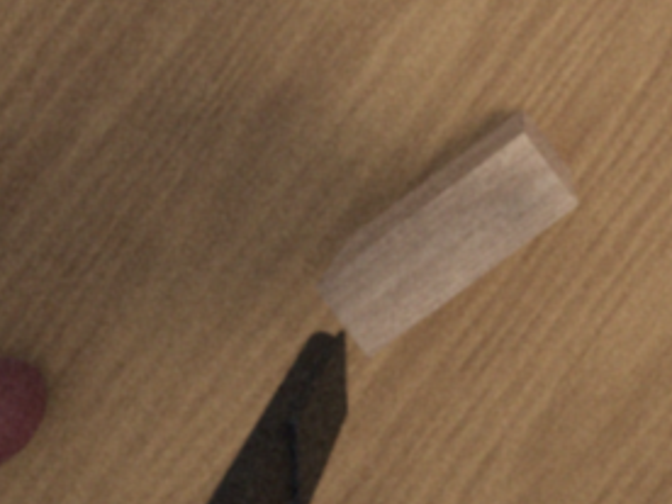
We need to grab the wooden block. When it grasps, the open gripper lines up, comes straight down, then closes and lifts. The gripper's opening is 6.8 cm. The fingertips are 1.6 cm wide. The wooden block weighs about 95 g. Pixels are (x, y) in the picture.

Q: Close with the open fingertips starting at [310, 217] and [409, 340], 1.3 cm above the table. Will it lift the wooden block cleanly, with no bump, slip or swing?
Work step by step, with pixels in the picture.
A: Way in: clear.
The fingers overlap it by 3.5 cm from their tips.
Width at the pads: 3.3 cm
Once gripped, the pads press on it head-on.
Weight: about 95 g
Center of mass: [452, 222], 4.8 cm horizontally from the middle of where it's gripped
The pads can hold that.
Answer: Yes.
